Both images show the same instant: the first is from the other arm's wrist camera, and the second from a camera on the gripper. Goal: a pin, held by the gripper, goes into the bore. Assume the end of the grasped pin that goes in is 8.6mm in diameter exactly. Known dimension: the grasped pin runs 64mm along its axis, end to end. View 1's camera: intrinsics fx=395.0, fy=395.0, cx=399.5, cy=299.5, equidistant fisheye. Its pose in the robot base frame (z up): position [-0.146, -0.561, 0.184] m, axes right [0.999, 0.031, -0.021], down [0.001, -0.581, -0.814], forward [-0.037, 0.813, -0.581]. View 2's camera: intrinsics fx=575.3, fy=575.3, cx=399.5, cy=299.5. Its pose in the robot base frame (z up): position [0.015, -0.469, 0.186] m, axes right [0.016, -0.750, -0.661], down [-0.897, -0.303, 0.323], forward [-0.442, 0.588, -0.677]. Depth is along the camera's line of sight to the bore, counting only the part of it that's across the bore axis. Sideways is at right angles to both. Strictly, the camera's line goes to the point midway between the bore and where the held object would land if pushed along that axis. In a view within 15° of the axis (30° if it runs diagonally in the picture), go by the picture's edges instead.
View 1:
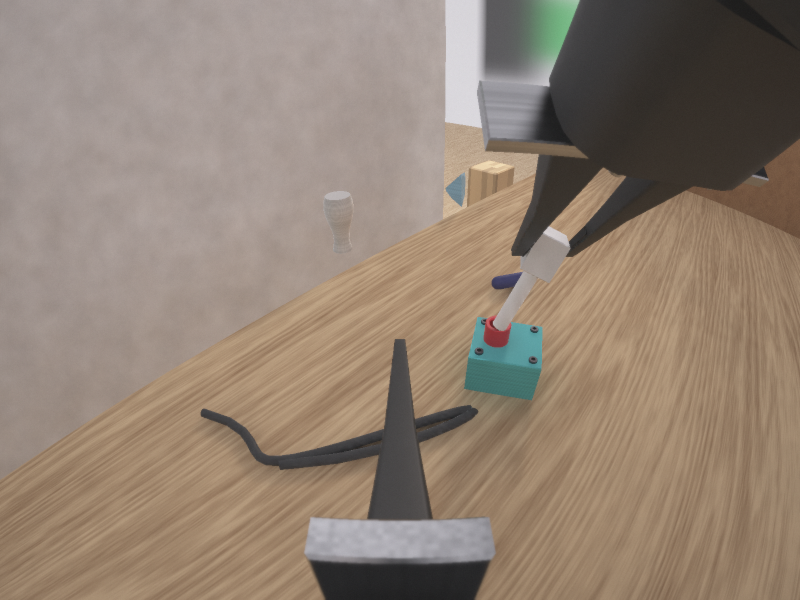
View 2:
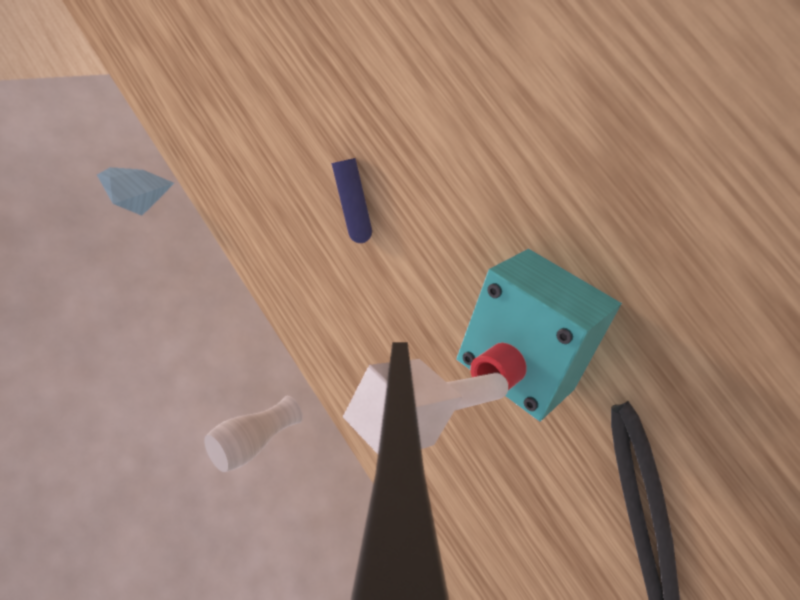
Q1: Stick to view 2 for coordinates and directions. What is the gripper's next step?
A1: Tilt the pin's tail end 12 degrees toward the bottom of the picture and 17 degrees further from the camera, pivoting on its leading end. Move the pin 4.3 mm toward the top of the picture and 2.3 mm further from the camera. Then push it straight in.
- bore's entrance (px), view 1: (498, 323)
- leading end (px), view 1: (498, 326)
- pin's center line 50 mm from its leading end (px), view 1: (542, 255)
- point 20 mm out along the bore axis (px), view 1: (503, 295)
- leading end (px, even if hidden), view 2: (497, 386)
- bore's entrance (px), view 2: (488, 376)
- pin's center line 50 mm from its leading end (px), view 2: (408, 405)
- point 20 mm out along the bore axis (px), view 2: (453, 402)
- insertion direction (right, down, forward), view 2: [0.66, -0.32, 0.68]
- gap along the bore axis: 1.4 mm
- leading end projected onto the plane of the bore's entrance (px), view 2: (499, 384)
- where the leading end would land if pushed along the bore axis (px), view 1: (498, 328)
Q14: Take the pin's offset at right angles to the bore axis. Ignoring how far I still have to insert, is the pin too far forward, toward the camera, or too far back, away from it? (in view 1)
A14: It's too far forward.
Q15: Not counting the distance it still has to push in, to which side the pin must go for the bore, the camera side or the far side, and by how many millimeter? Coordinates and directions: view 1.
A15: To the far side, 4.8 mm.
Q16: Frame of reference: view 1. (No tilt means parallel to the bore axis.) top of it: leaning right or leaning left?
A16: right
